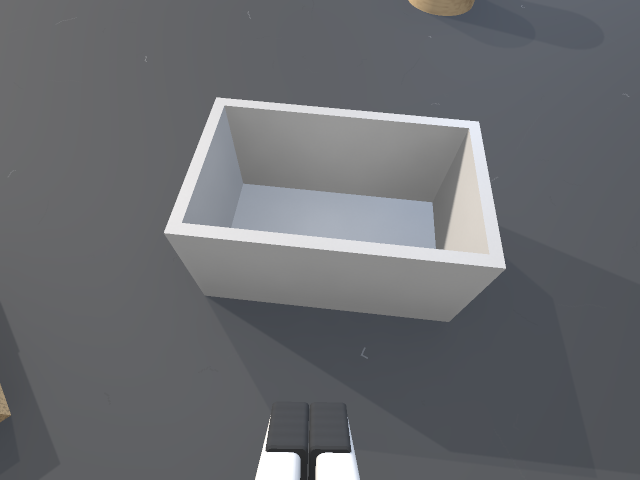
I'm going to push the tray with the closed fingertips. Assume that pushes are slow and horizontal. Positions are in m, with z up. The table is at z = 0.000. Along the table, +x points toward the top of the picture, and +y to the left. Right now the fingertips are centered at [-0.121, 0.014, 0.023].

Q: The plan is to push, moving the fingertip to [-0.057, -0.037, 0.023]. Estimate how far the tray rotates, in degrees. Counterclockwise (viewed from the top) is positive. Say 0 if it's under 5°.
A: 30
